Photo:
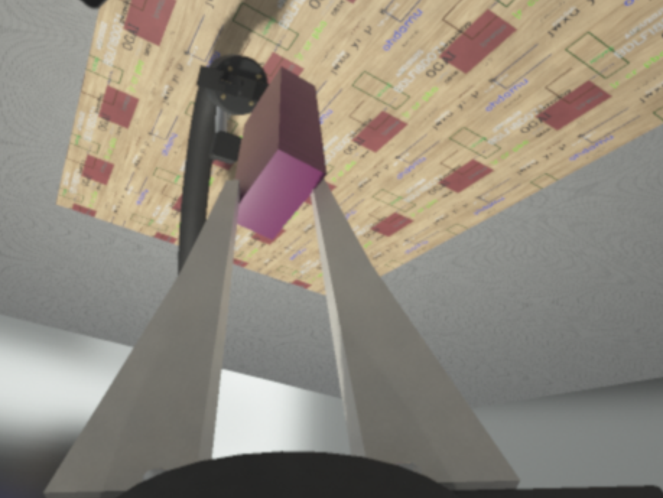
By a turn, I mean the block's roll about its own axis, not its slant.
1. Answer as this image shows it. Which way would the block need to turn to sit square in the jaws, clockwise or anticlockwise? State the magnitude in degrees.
Anticlockwise, 32°
